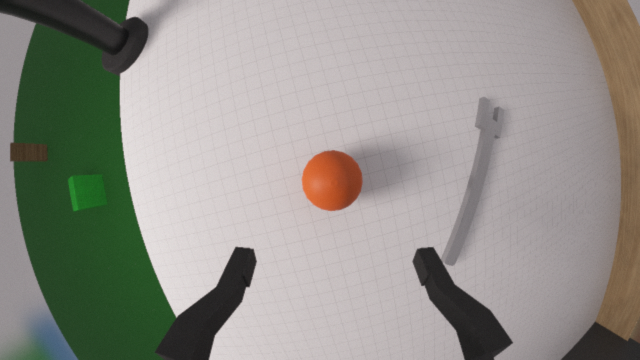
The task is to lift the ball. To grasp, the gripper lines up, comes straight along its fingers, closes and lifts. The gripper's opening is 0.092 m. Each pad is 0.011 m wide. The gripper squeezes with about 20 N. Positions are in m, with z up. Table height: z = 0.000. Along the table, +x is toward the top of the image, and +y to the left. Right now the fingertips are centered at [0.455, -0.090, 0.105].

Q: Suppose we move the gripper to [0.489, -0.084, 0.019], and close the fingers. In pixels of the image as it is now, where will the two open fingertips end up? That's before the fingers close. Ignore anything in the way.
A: [273, 185] and [373, 186]

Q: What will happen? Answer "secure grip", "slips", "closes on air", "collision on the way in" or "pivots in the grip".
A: secure grip

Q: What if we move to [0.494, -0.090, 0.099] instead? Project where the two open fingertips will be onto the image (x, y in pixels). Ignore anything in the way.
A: [254, 186] and [414, 188]

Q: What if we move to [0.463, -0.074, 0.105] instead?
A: [228, 239] and [389, 243]
